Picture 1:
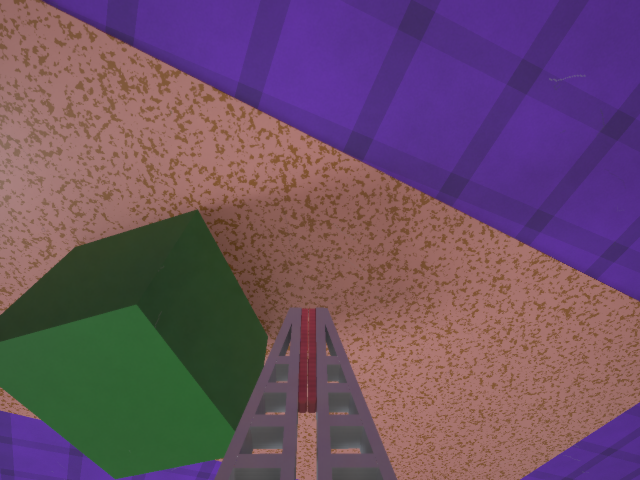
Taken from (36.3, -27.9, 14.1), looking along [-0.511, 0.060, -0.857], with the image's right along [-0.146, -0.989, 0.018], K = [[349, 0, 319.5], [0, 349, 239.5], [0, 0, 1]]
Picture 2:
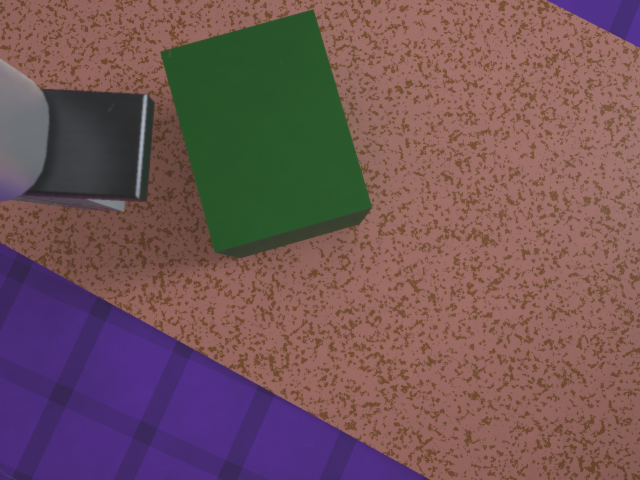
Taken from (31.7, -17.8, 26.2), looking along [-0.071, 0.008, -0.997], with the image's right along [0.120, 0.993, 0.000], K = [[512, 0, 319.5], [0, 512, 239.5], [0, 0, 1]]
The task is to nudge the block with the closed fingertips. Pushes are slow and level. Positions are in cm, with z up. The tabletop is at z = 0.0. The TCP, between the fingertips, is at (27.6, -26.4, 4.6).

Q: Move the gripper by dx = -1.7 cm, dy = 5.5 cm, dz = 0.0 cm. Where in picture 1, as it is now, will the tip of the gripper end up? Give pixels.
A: (177, 361)

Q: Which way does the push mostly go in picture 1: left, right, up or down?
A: left

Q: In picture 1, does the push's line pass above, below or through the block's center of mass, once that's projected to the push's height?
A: Through it

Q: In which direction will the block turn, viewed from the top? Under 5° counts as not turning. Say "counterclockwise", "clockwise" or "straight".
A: straight

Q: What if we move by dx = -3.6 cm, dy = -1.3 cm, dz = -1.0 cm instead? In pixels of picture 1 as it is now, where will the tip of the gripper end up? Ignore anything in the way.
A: (350, 353)

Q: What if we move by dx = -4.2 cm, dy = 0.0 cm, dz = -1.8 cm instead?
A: (323, 353)

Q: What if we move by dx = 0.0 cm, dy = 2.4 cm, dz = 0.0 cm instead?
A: (243, 320)

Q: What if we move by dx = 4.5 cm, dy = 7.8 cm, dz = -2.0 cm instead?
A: (73, 208)

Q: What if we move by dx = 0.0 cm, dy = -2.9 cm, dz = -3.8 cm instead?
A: (371, 247)

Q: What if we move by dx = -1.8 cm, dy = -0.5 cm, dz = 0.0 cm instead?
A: (328, 345)

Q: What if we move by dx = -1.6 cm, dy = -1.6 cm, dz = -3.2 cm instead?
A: (348, 286)
